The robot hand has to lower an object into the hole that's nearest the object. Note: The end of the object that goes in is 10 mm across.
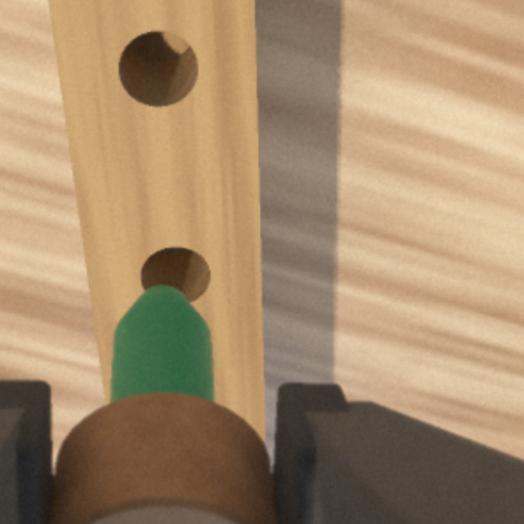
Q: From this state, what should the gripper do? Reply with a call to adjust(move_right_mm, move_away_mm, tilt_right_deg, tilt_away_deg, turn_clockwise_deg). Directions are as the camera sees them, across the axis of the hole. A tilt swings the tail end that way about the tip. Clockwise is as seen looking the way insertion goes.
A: adjust(-0.2, -0.1, 0, 0, 0)
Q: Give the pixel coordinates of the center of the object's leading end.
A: (162, 306)
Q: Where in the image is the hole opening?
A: (158, 69)
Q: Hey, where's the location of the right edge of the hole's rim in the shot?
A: (198, 69)
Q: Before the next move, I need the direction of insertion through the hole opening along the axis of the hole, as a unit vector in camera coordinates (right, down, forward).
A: [-0.01, -0.67, 0.74]
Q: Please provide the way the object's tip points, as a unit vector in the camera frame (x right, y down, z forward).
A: [-0.01, -0.67, 0.74]
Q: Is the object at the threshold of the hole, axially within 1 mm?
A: no
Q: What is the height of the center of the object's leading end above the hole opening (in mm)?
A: 56.4 mm
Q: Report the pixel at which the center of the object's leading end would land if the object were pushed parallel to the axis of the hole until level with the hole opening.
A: (159, 70)
